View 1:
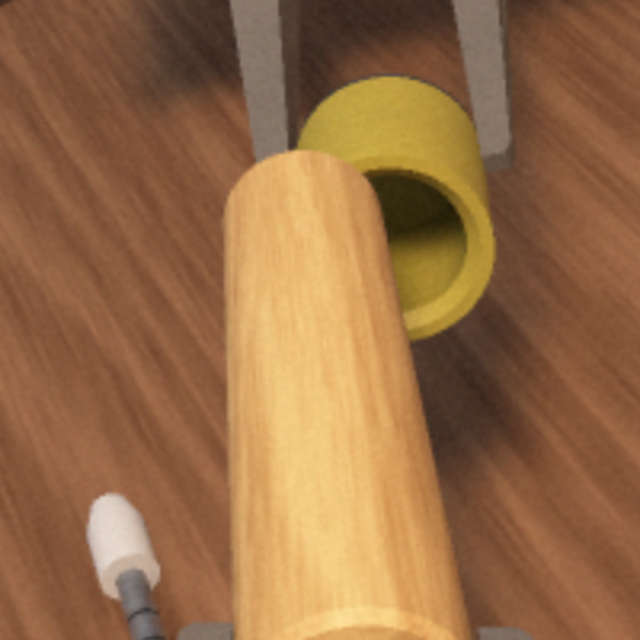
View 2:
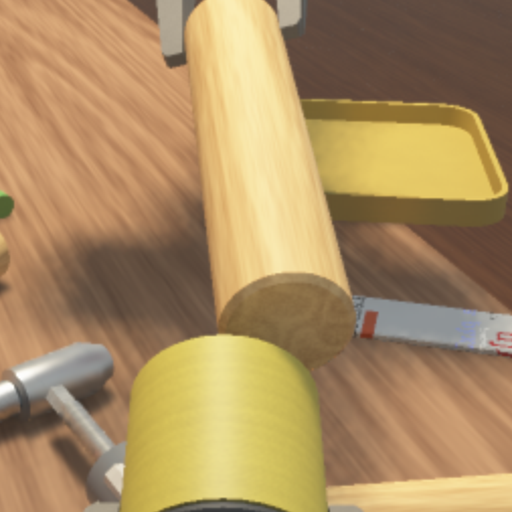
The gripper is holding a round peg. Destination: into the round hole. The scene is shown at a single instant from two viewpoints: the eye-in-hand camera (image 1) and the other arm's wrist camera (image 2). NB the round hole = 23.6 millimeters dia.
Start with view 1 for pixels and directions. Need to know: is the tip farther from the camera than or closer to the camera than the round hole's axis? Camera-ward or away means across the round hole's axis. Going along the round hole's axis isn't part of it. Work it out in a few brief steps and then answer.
View 1: tip at [302, 220], round hole at [390, 251]
View 2: tip at [288, 330], round hole at [224, 403]
Let g be the gap along the axis, d the offset away from view 1's camera, and s the offset to the right in view 1
s ≈ -13.3 mm
In view 1 it looks -4.7 mm out along the axis: 0.44 g + 0.9 d + 0.05 s = -4.7
In view 2 it looks 12.1 mm out along the axis: 0.73 g - 0.66 d - 0.2 s = 12.1
Solving: g = 6.2 mm, d = -7.5 mm
=> Closer
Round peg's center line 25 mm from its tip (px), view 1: [311, 299]
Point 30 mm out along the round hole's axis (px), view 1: [391, 347]
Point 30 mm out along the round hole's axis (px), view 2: [224, 287]
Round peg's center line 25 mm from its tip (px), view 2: [270, 240]
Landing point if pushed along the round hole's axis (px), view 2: [289, 356]
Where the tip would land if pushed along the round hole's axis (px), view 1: [303, 203]

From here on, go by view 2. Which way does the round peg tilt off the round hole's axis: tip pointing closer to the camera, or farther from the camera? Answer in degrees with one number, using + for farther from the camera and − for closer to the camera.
-1

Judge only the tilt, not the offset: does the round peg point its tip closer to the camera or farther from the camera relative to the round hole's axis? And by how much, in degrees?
1° closer
